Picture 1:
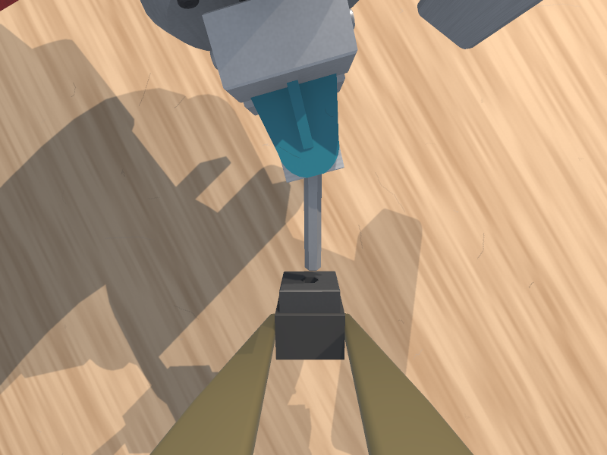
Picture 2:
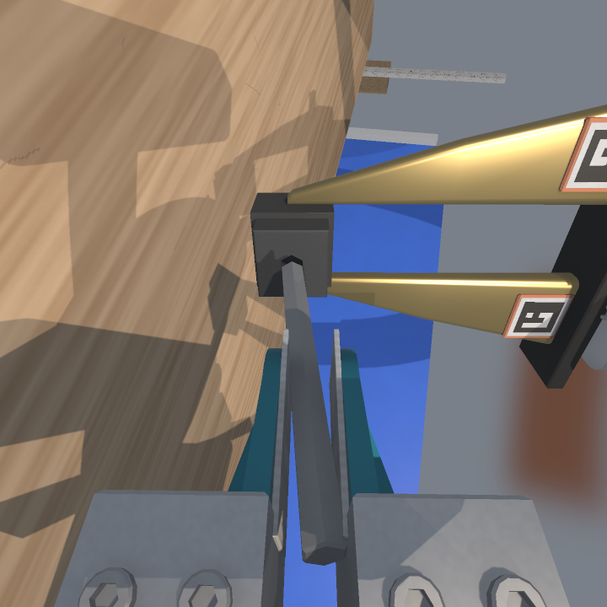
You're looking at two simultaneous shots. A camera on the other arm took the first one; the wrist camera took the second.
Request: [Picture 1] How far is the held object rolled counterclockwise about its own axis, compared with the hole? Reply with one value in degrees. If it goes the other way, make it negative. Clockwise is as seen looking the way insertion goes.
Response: 0

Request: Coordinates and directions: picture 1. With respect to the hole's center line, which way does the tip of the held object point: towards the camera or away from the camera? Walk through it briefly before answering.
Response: If it were straight, the held object would be seen about 71° from end-on
It's seen about 65° from end-on
Its tail end leans 71 - 65 = 6° towards the camera, so its tip points away from the camera
Final answer: away

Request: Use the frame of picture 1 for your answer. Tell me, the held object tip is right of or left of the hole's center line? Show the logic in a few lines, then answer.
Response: Tip at (312, 268), hole at (309, 279)
Gap along the axis ≈ 4.5 mm
Pushed straight in, it lands at (312, 280)
Its miss has a component of 3.3 px right
Scale that way ≈ 2.85 px/mm
Offset = 3.3 / 2.85 = 1.2 mm
Final answer: right
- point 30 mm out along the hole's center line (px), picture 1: (308, 194)
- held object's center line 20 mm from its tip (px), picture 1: (312, 212)
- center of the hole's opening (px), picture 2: (291, 266)
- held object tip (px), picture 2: (292, 270)
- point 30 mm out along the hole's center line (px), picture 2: (284, 342)
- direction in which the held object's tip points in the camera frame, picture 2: [-0.08, -0.57, 0.82]
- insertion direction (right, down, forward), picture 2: [0.02, -0.57, 0.82]
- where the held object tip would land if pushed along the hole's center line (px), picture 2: (292, 262)

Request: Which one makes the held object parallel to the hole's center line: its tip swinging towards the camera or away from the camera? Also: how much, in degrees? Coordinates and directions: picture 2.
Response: 1° towards

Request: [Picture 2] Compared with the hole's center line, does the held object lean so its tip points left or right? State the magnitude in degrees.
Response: 6° left
